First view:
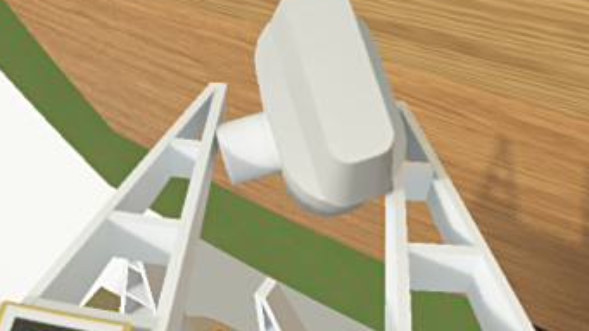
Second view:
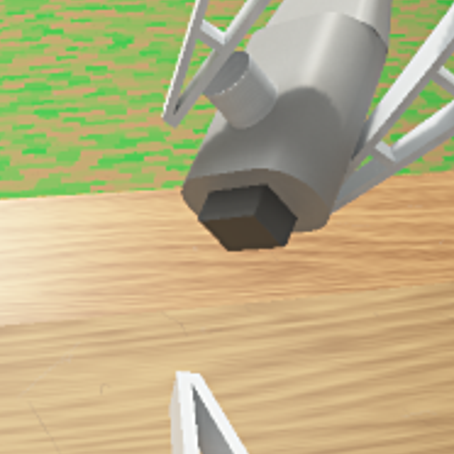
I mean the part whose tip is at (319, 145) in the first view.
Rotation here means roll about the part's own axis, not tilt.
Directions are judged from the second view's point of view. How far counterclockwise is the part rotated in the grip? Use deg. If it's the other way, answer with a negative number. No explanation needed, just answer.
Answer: -23
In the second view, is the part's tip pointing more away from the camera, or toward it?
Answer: toward
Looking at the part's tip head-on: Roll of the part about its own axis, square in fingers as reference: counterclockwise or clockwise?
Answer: clockwise
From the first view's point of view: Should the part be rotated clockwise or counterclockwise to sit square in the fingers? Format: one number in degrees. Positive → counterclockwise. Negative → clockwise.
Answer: -23
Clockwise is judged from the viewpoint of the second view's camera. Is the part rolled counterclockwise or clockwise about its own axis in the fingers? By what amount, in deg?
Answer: clockwise, 23°
